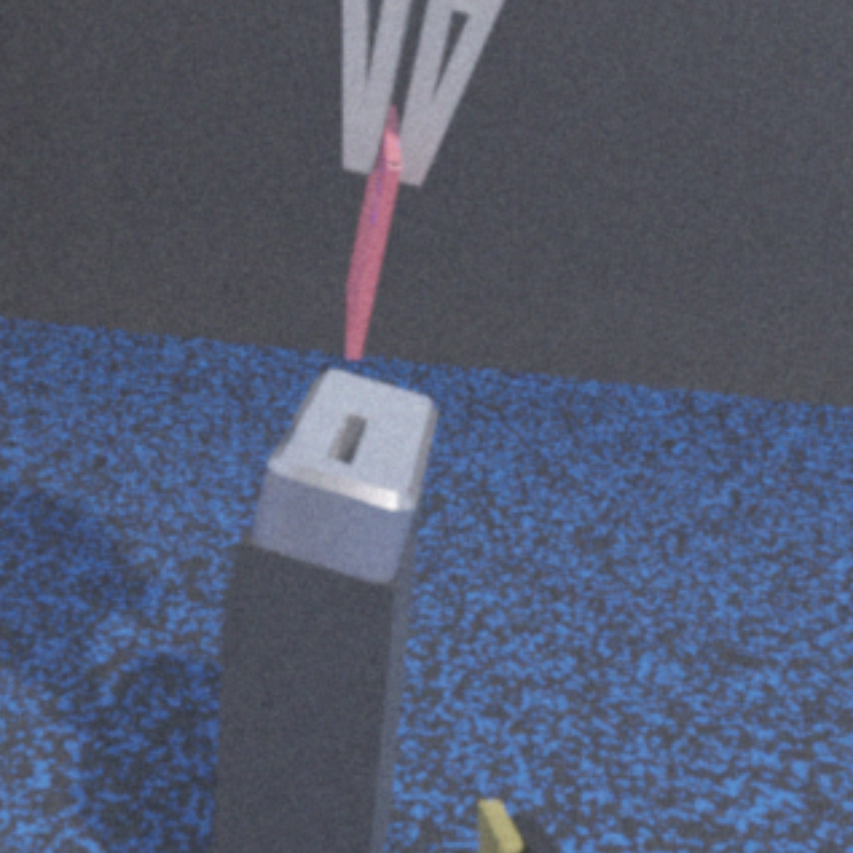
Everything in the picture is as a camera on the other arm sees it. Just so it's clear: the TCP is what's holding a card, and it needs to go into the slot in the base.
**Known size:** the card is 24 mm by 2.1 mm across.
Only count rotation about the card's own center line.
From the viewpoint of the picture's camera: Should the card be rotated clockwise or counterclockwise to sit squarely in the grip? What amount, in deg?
10° clockwise
